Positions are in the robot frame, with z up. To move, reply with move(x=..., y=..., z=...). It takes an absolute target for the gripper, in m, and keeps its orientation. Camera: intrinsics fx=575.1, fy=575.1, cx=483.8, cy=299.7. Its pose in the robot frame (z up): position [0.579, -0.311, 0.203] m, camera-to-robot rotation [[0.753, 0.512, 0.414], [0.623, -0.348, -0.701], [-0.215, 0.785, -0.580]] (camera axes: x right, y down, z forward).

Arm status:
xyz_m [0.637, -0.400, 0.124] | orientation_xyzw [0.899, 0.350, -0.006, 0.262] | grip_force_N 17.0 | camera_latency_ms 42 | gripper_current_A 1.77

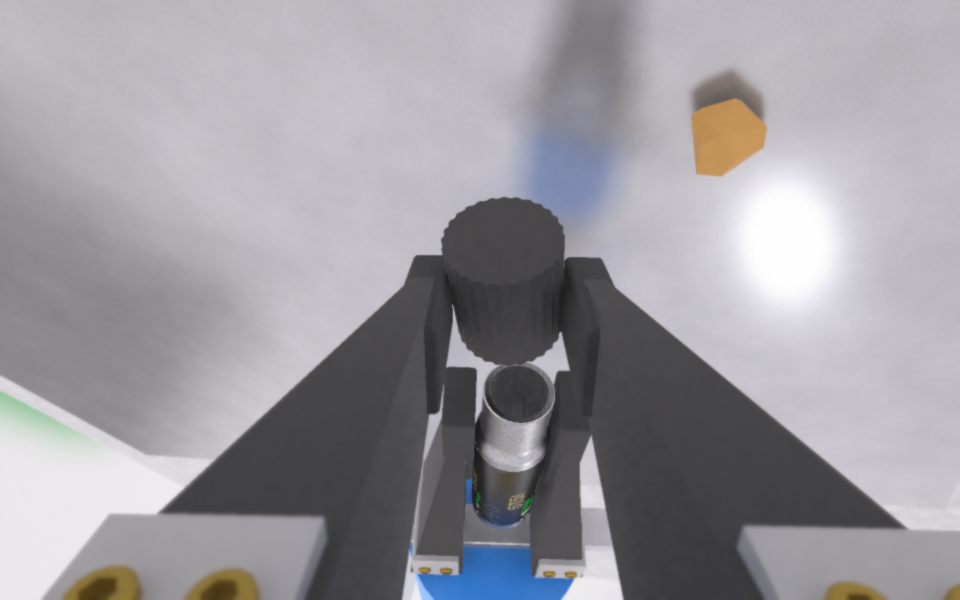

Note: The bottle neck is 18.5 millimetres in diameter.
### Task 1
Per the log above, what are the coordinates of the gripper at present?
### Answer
[0.637, -0.400, 0.124]
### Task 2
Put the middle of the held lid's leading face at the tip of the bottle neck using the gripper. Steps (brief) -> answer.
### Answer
Now at [0.637, -0.400, 0.124]
Move by [0.015, -0.011, 0.008]
x: 0.637 + 0.015 = 0.652
y: -0.400 - 0.011 = -0.411
z: 0.124 + 0.008 = 0.132
So: move(x=0.652, y=-0.411, z=0.132)
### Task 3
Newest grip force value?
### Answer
17.0 N
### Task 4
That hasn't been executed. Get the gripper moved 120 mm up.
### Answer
move(x=0.637, y=-0.400, z=0.244)
